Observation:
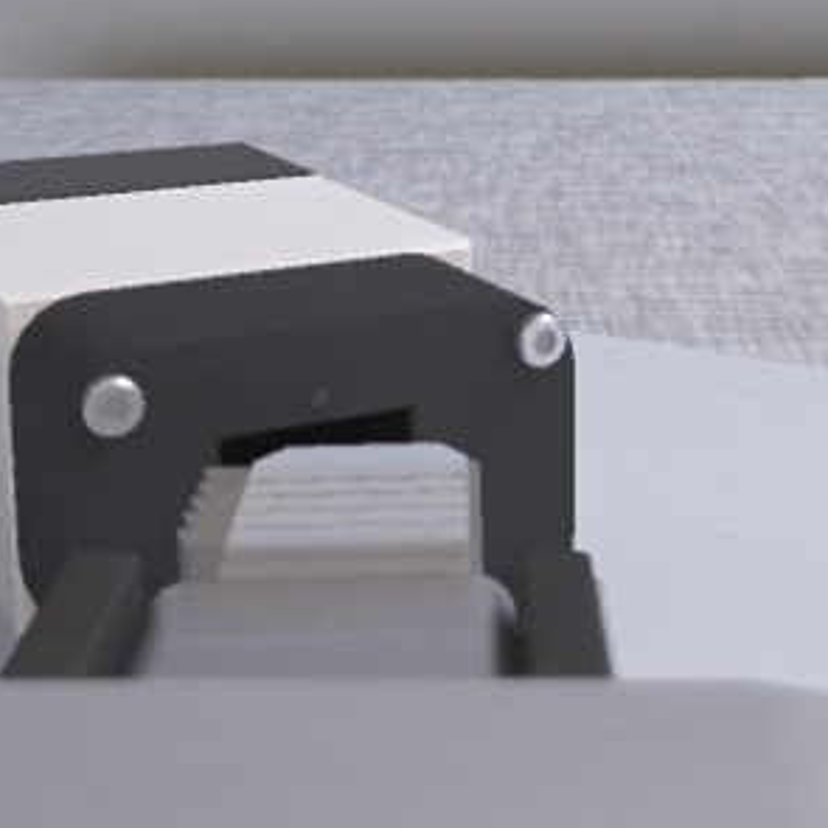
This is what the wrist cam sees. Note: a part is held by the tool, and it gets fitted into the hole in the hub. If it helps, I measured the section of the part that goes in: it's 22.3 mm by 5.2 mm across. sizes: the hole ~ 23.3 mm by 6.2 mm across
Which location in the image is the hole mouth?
(320, 451)

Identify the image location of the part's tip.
(365, 462)

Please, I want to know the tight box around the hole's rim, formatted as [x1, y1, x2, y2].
[221, 409, 412, 495]

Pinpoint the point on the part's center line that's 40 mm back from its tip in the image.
(334, 642)

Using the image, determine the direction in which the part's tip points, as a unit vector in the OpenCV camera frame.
[0.00, -0.18, 0.98]

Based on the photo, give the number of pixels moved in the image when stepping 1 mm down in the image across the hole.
8.3

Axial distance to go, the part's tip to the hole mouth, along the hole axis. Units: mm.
11 mm

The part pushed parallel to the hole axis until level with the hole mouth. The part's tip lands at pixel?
(328, 433)

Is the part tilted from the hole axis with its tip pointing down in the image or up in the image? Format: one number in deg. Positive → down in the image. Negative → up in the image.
-1

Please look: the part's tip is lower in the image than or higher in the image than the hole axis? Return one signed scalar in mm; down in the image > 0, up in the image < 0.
-2

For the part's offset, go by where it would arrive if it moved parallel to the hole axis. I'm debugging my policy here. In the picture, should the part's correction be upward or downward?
Downward

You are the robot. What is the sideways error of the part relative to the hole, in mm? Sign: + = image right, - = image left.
+1 mm

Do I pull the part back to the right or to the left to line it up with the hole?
left

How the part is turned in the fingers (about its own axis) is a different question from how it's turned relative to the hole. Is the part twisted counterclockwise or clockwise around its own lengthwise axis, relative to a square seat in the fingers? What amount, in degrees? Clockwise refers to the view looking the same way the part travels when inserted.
Counterclockwise, 2 degrees
